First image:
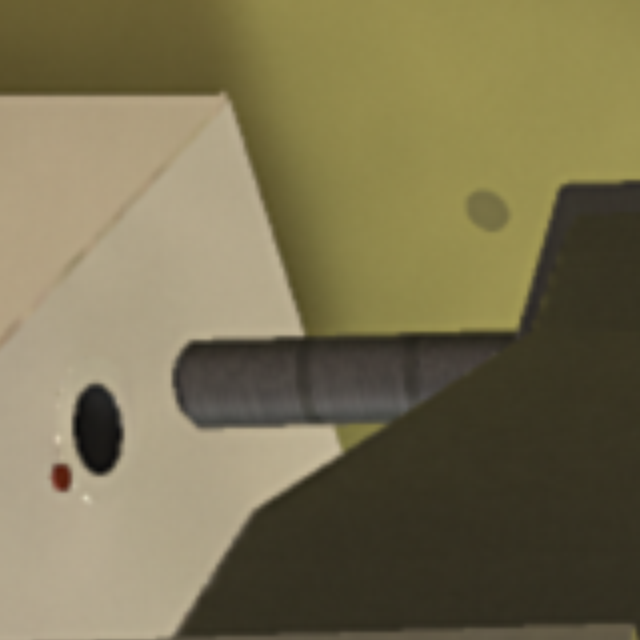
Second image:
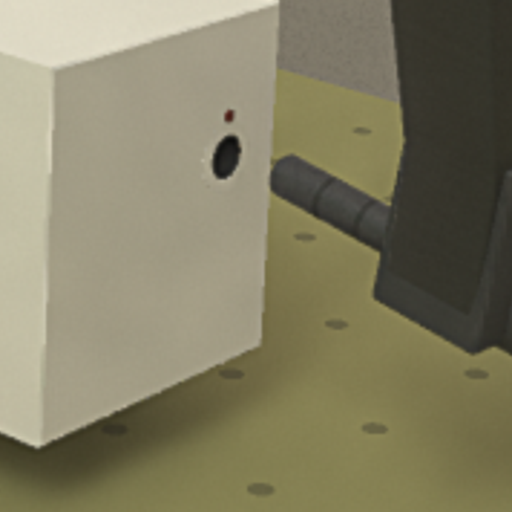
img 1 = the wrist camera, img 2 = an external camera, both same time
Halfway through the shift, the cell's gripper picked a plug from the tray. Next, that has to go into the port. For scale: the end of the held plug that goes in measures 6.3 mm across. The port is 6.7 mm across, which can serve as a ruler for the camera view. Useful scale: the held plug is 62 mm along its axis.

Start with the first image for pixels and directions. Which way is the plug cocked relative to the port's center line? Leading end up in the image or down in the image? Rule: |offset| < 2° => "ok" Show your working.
Leading end at [184, 385]
10 mm back along its center line: [324, 380]
If it were straight, that would be at [316, 386]
The difference has a component of 6.5 px up in the image
At about 14.28 px/mm, that's 6.5 / 14.28 = 0.5 mm
Its back end leans asin(0.5 / 10) = 3° that way, so its leading end points down in the image
=> Down

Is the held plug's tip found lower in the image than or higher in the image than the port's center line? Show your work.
Leading end at [184, 385], port at [98, 429]
Gap along the axis ≈ 7.3 mm
Pushed straight in, it lands at [89, 384]
Its miss has a component of 45.6 px up in the image
Scale that way ≈ 14.04 px/mm
Offset = 45.6 / 14.04 = 3.2 mm
=> Higher

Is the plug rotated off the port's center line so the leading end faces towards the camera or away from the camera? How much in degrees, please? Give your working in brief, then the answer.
If it were straight, the plug would be seen about 61° from end-on
It's seen about 70° from end-on
Its back end leans 70 - 61 = 9° away from the camera, so its leading end points towards the camera
=> Towards, 9°
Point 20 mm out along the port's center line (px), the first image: [358, 433]
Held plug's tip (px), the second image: [279, 171]
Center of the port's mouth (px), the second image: [226, 157]
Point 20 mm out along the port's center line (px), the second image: [337, 192]
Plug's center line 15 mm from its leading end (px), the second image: [359, 215]
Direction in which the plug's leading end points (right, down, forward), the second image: [-0.73, -0.35, 0.59]
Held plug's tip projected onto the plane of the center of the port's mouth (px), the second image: [239, 159]
